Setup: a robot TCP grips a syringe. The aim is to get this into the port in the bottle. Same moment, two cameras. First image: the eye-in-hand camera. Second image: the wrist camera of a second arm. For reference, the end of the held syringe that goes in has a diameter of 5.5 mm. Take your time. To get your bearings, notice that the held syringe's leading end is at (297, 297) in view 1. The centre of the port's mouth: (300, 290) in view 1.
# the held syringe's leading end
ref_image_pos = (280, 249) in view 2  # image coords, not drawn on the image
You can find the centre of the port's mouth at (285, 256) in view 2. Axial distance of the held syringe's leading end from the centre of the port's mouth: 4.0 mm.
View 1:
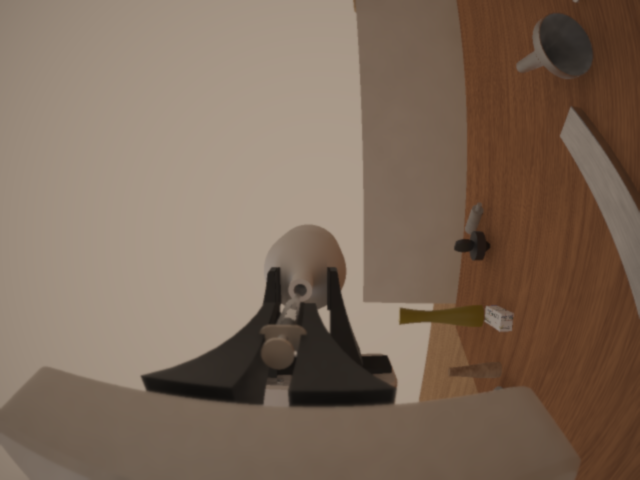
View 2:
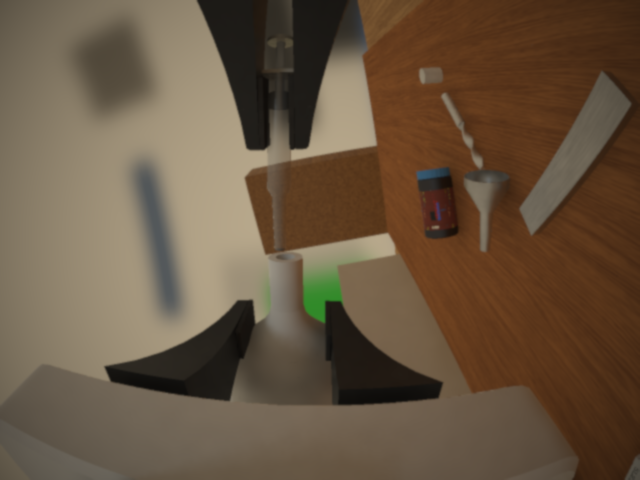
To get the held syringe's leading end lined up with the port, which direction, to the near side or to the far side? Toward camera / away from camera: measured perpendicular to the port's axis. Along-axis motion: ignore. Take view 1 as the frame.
near side

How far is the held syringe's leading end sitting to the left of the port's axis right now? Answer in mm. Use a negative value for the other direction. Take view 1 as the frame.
1

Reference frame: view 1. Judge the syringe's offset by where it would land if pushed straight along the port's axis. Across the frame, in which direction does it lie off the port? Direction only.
left

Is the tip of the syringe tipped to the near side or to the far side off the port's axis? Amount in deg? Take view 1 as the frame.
far side, 4 degrees

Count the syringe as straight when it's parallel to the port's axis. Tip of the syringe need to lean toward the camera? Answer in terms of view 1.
Yes

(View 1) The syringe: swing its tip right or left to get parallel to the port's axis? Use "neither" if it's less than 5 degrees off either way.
neither

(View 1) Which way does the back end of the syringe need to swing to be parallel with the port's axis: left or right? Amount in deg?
right, 1 degree
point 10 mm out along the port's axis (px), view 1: (299, 295)
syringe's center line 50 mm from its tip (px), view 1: (288, 322)
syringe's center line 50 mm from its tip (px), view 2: (279, 122)
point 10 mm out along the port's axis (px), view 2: (284, 233)
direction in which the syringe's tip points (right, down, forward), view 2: [0.00, 0.98, 0.18]
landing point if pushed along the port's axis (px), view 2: (280, 259)
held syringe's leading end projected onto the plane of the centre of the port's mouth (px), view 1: (297, 295)

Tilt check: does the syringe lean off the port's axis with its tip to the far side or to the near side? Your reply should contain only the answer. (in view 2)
near side

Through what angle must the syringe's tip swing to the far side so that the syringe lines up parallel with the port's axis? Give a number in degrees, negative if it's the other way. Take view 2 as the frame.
4

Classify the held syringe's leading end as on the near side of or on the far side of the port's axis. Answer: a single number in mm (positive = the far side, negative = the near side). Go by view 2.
-3

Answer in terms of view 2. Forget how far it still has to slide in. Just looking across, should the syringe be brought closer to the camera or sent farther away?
farther away

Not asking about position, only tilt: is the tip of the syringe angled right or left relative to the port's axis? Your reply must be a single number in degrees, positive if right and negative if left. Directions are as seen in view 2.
-1
